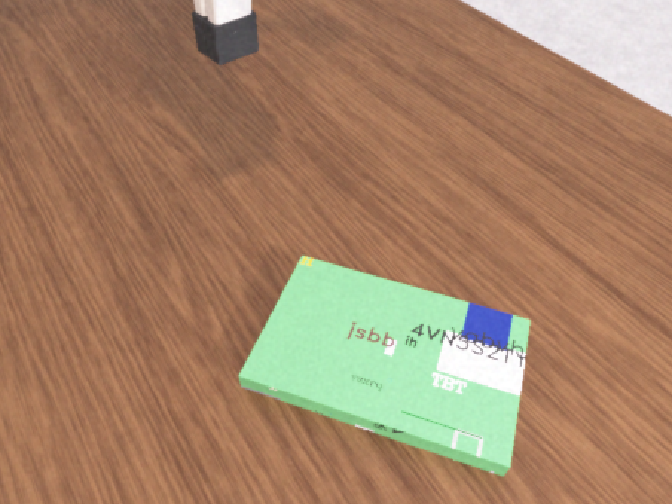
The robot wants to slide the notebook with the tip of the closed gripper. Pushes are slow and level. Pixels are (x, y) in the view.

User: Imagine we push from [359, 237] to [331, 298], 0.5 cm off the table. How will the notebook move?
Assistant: It slides, and turns counterclockwise by about 15° (seen from above).
